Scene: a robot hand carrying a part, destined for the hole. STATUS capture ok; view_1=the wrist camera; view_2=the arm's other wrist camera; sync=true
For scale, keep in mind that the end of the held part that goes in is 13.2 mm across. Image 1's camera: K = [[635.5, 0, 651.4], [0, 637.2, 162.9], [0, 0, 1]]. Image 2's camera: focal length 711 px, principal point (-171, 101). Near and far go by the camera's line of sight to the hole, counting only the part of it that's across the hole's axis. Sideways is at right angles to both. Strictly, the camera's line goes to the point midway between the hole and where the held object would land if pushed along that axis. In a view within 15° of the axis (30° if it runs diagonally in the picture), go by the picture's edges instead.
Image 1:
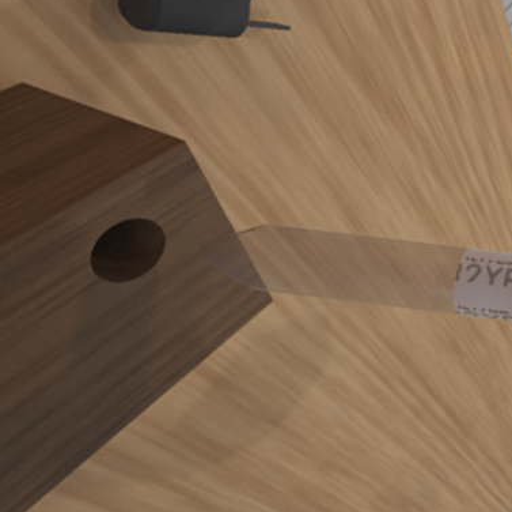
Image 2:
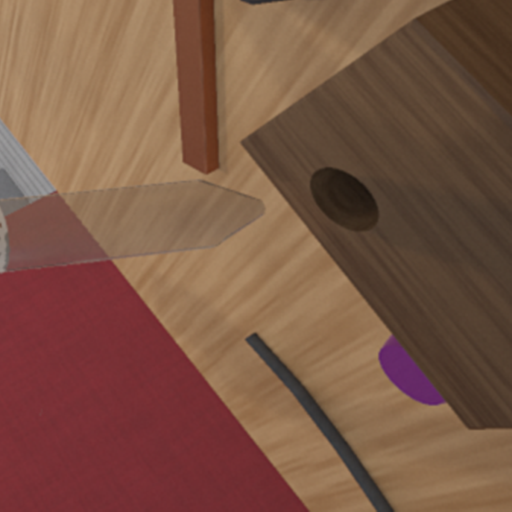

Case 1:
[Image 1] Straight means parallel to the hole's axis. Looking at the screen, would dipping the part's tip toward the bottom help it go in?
No
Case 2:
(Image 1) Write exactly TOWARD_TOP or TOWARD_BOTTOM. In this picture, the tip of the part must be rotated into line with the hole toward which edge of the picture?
TOWARD_TOP
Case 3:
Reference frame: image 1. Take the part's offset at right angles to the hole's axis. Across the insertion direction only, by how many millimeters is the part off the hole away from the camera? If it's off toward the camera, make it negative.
+1.6 mm
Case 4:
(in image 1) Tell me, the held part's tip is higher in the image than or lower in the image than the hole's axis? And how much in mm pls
Higher, 5.9 mm
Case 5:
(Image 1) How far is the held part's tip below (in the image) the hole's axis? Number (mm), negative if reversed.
-5.9
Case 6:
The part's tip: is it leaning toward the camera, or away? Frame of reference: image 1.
toward
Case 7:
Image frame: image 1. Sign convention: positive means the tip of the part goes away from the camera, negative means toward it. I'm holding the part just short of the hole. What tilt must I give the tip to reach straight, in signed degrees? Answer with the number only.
12
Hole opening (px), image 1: (129, 250)
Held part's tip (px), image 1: (204, 249)
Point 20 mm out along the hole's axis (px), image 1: (195, 280)
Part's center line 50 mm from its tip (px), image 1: (445, 278)
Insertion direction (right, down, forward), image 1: [-0.91, -0.25, 0.32]
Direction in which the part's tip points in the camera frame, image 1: [-0.99, -0.11, 0.02]
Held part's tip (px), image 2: (259, 207)
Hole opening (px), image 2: (342, 199)
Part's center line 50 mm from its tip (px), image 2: (16, 233)
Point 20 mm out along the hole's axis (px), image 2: (264, 244)
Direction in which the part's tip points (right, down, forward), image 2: [0.99, -0.08, 0.13]
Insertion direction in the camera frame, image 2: [0.89, -0.40, 0.20]
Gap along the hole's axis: 15.2 mm
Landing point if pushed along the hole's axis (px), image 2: (317, 174)
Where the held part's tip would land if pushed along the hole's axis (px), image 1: (156, 228)
